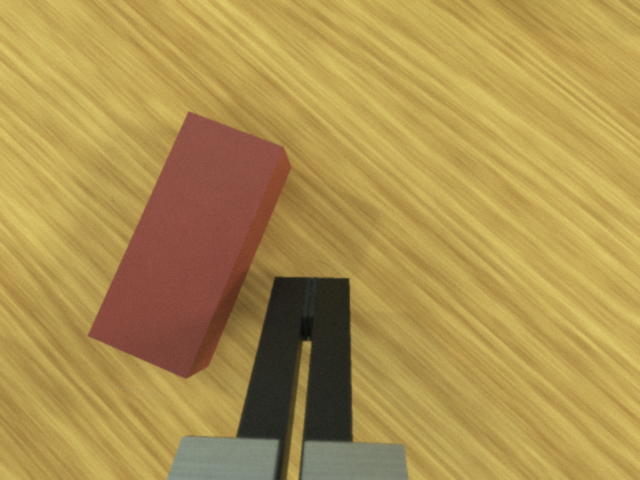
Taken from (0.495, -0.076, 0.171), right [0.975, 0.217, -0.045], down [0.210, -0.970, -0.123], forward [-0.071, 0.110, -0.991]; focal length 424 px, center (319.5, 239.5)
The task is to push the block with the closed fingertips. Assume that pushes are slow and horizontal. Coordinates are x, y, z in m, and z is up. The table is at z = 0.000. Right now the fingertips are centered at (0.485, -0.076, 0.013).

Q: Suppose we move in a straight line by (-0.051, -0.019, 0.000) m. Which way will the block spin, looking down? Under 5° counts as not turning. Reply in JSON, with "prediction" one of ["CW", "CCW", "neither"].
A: {"prediction": "CW"}

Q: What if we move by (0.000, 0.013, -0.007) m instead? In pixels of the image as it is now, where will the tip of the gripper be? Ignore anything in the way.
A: (320, 256)
